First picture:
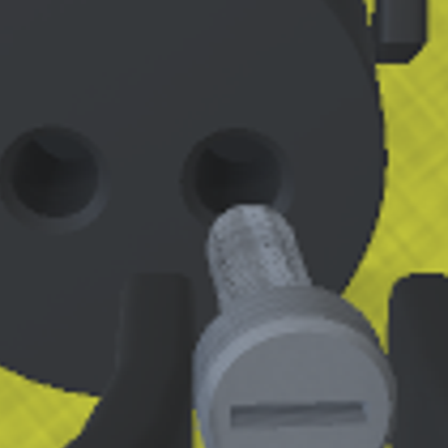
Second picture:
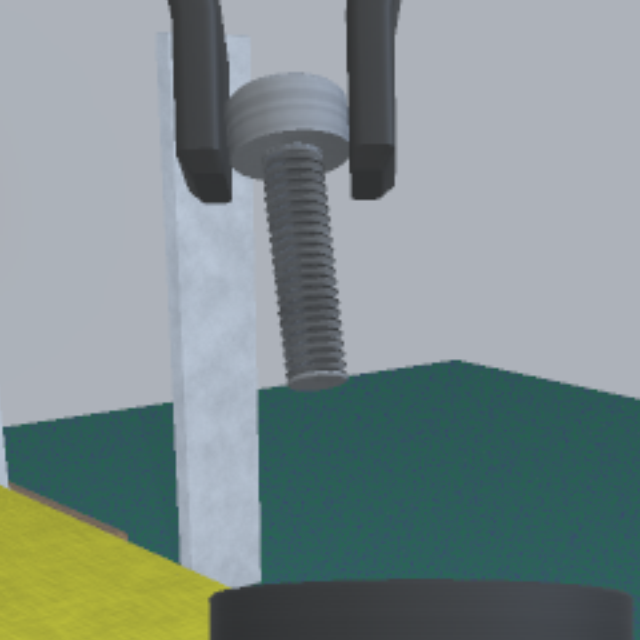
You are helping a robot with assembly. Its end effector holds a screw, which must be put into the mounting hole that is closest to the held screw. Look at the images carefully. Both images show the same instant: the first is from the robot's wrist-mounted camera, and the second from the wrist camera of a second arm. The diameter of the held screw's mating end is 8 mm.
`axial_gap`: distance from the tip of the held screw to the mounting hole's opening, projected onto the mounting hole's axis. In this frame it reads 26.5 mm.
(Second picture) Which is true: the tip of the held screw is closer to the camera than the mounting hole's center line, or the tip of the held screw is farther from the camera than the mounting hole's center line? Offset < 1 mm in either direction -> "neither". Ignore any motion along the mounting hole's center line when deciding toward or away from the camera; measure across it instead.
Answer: closer
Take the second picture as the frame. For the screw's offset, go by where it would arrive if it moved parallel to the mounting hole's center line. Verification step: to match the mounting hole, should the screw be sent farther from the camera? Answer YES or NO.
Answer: YES
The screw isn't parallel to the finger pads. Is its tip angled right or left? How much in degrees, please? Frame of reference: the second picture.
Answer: right, 5°
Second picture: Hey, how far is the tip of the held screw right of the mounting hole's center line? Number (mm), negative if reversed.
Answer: -1.6
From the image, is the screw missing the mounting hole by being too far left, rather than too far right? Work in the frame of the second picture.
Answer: Yes
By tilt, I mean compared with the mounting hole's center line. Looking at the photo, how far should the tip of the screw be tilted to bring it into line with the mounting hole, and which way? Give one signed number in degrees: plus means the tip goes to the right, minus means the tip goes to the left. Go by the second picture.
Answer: -7°
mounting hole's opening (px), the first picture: (237, 182)
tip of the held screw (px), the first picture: (249, 243)
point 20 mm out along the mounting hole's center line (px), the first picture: (234, 254)
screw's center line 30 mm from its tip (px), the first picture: (291, 385)
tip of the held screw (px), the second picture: (317, 383)
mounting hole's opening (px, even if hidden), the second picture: (330, 598)
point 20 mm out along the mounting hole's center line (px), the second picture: (330, 441)
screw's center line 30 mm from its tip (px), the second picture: (289, 140)
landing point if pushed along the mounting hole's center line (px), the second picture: (317, 596)
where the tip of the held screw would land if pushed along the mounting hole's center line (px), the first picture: (252, 149)
